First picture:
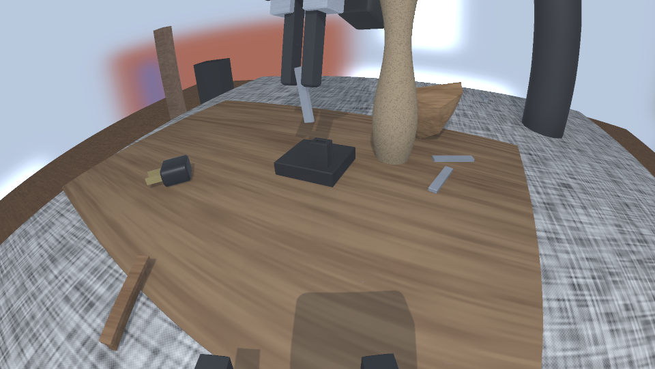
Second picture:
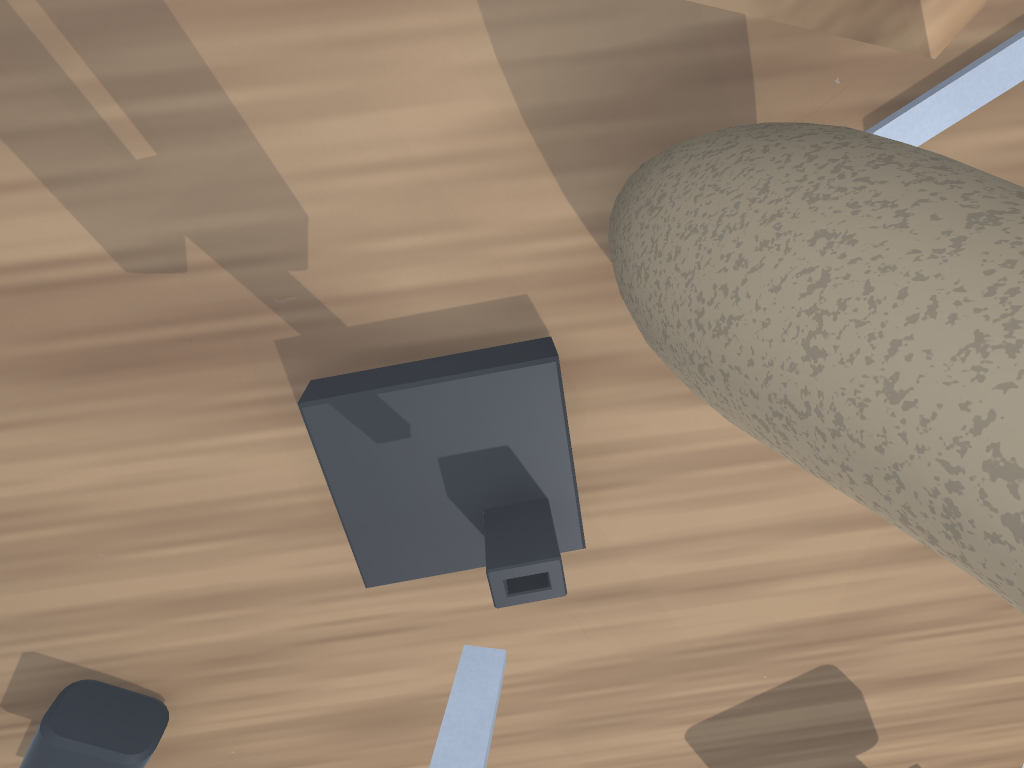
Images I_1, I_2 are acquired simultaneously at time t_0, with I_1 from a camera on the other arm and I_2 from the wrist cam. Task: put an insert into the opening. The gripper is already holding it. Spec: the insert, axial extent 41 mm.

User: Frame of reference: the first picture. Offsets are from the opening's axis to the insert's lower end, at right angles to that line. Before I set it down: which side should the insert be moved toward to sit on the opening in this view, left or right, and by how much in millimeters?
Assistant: Right, 7.5 millimeters
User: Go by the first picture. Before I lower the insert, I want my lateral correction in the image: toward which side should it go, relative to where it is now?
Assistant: The right.
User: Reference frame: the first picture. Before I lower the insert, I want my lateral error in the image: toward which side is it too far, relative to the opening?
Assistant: The left.
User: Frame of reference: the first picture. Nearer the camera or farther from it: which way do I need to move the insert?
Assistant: Nearer the camera.
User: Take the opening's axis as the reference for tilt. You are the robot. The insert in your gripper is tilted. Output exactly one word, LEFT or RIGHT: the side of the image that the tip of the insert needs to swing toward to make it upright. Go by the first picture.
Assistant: LEFT
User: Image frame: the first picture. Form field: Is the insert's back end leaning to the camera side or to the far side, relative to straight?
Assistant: The back end leans 11° to the far side.
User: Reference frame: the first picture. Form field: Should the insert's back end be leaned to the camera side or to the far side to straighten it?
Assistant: The back end should be leaned 11° to the camera side.
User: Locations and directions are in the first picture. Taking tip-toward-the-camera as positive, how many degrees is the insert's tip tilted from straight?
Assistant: 11 degrees
